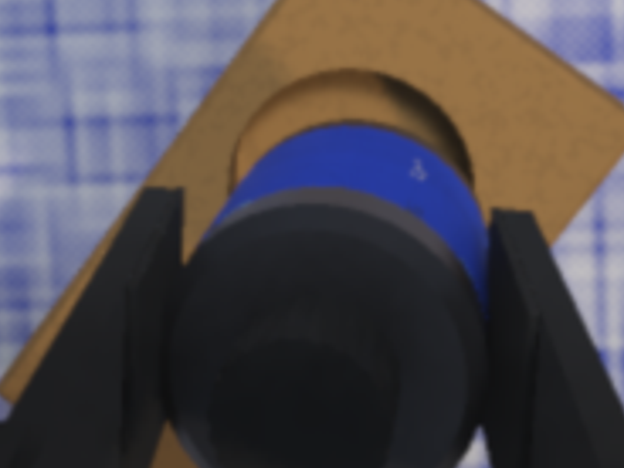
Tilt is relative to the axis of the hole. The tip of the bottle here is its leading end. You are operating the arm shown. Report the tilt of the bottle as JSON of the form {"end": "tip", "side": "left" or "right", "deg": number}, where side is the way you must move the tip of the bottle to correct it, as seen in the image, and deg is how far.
{"end": "tip", "side": "left", "deg": 4}
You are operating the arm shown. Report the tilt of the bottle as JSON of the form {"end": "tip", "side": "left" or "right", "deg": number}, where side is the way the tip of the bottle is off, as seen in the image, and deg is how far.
{"end": "tip", "side": "right", "deg": 4}
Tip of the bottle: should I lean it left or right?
Left.
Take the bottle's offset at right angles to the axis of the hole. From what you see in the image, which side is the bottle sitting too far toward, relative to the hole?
The right
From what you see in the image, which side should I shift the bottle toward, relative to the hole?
The left
